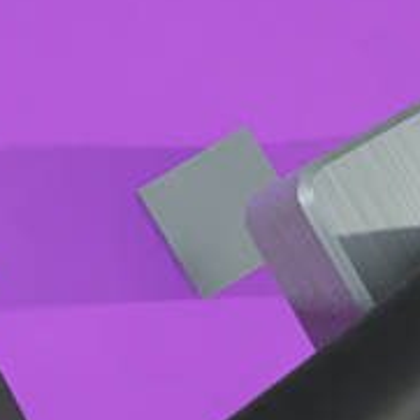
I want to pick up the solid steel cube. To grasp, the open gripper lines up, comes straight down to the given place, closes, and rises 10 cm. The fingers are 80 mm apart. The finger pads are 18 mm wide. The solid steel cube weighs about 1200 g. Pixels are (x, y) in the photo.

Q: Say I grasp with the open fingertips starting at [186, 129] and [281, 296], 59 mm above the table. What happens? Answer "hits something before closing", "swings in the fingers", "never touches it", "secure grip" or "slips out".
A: never touches it
